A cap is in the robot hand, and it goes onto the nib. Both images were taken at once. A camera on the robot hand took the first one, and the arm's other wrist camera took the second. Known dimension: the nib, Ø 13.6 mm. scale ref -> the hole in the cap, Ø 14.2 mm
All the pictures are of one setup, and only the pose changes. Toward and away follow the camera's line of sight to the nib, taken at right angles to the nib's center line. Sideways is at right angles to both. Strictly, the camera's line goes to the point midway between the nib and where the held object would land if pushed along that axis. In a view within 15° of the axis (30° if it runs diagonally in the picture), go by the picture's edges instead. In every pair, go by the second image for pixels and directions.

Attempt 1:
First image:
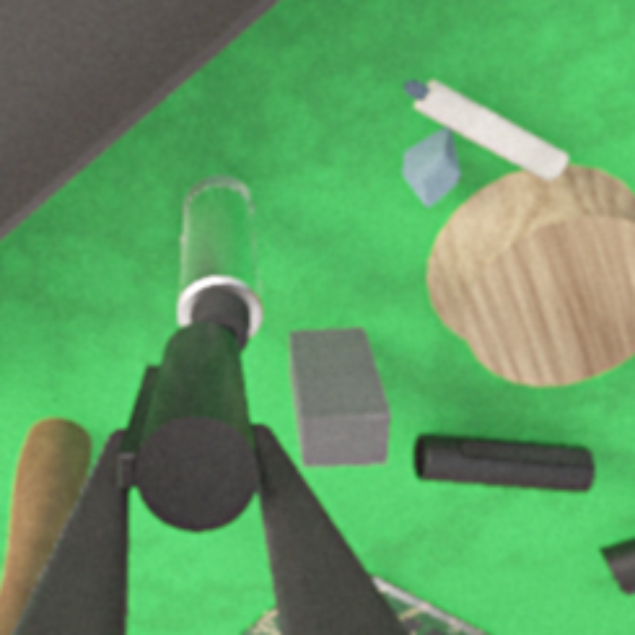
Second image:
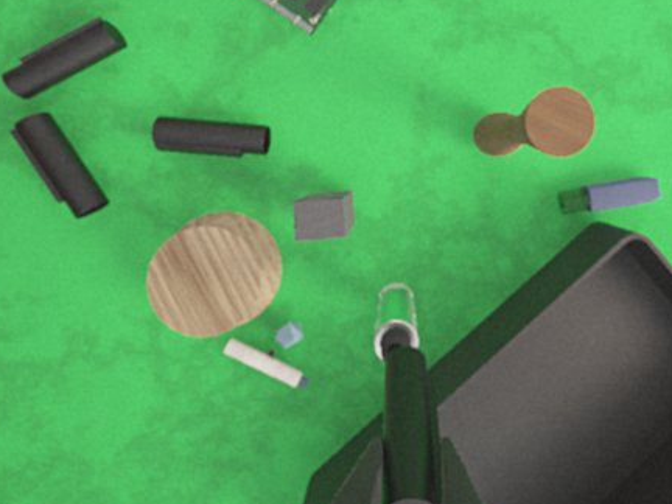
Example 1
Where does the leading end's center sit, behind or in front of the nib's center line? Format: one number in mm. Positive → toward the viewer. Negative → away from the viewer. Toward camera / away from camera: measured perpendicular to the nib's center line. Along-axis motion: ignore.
-0.5

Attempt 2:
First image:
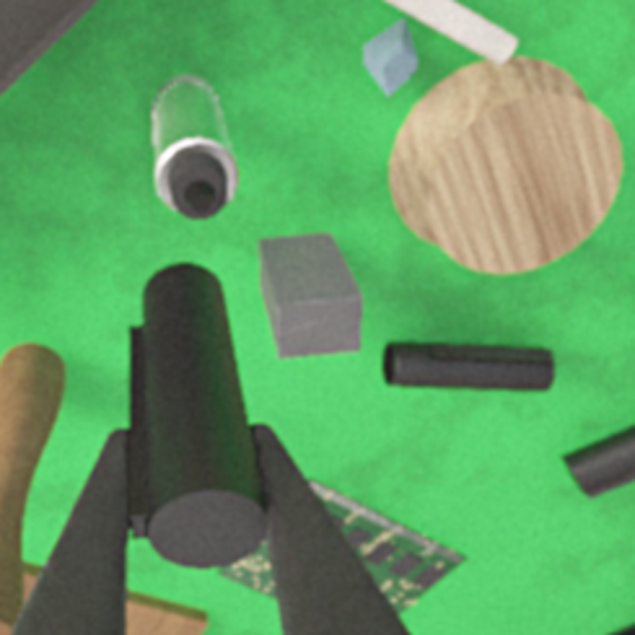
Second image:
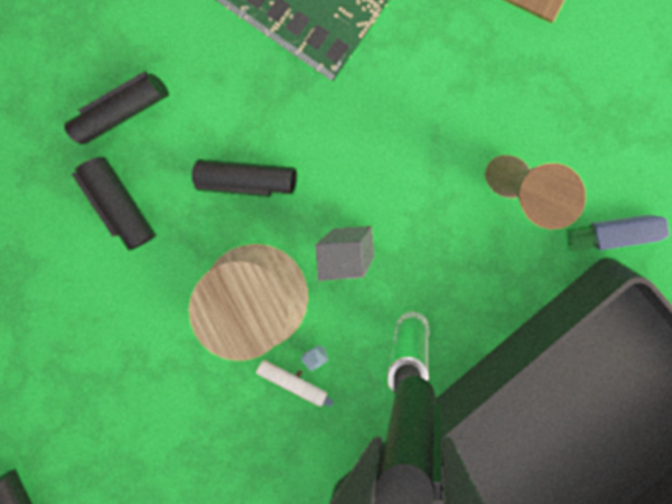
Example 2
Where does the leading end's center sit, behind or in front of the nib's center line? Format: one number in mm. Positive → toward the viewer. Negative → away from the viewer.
10.7

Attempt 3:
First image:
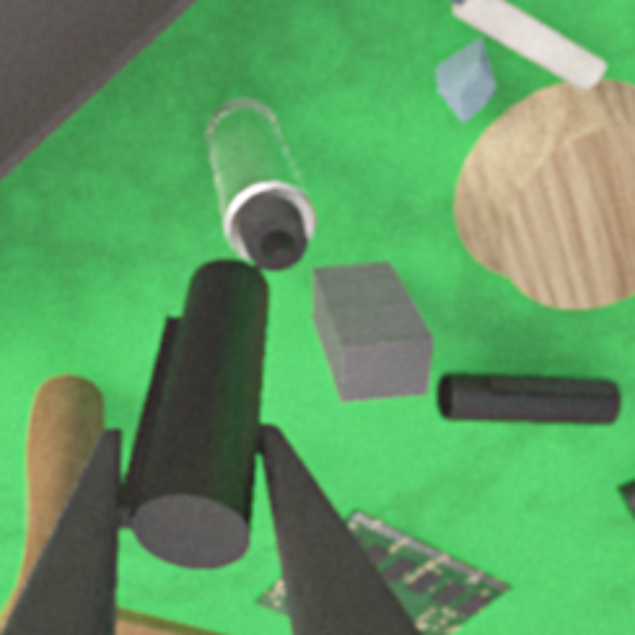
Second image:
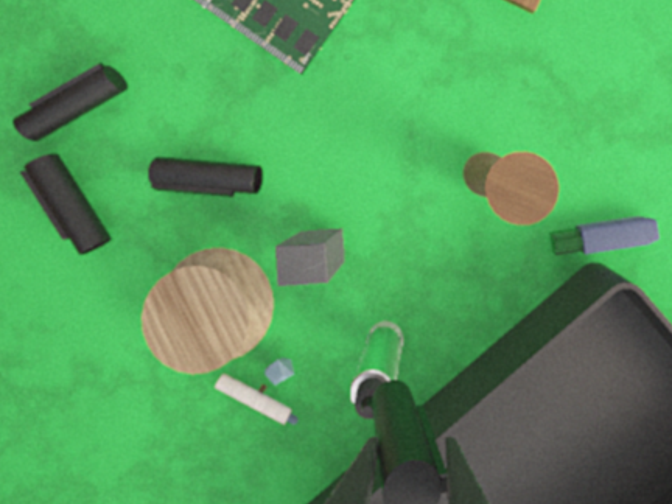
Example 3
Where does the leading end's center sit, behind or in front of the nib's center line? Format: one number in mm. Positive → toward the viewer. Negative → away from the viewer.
7.5

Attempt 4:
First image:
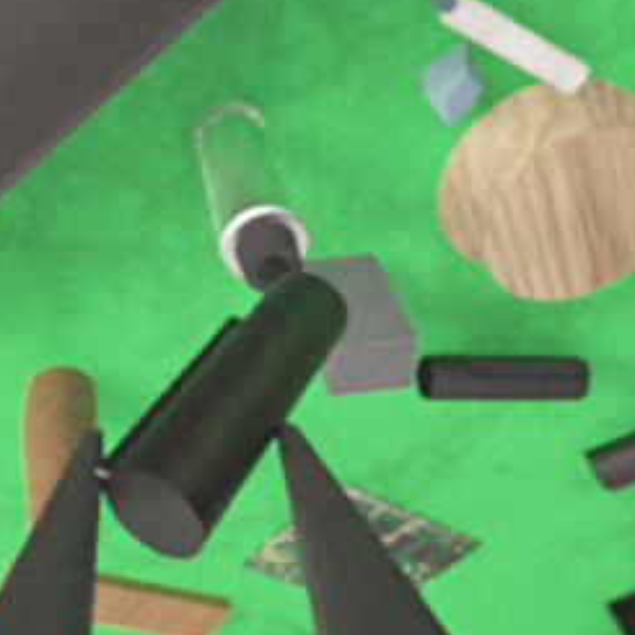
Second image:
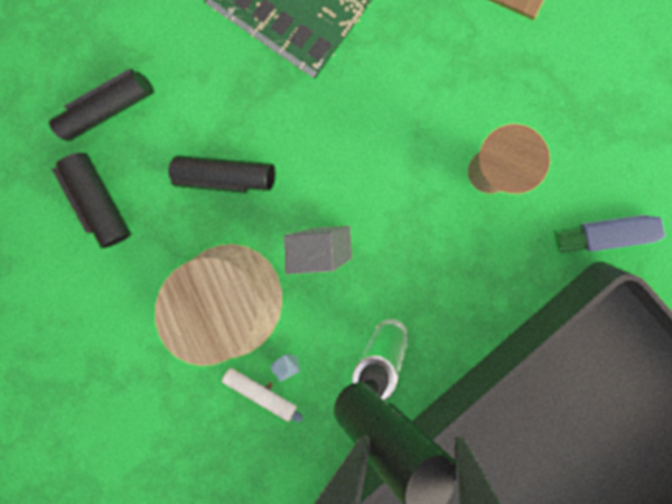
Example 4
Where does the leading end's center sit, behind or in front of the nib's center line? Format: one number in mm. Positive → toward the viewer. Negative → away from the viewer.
-2.0

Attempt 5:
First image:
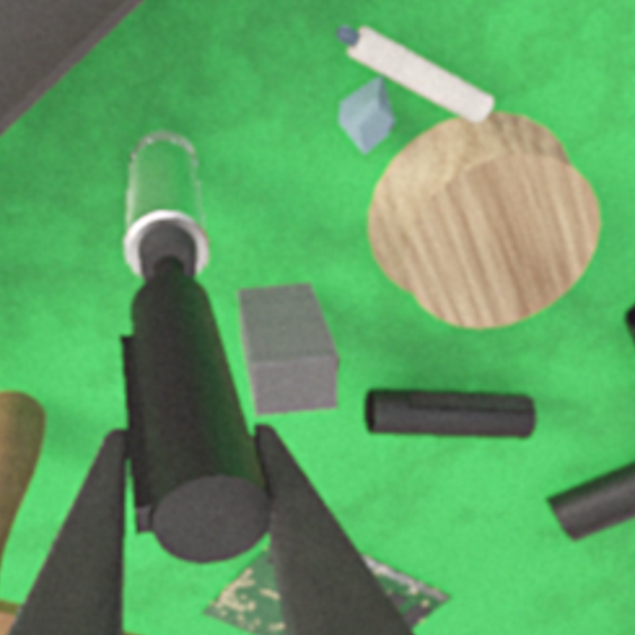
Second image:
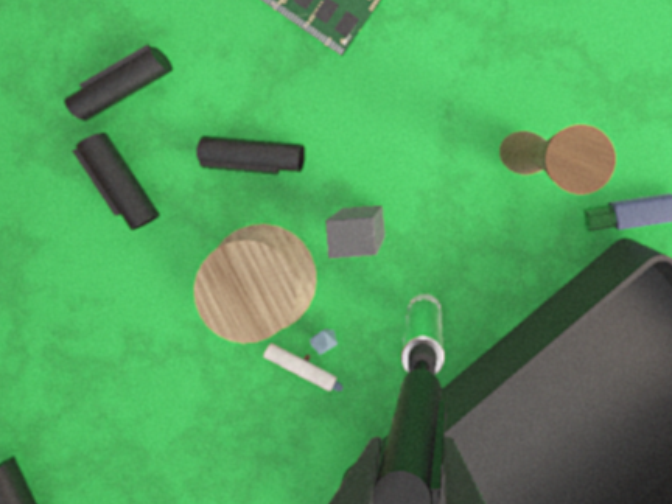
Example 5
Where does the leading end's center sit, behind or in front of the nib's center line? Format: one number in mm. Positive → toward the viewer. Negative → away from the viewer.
-0.1
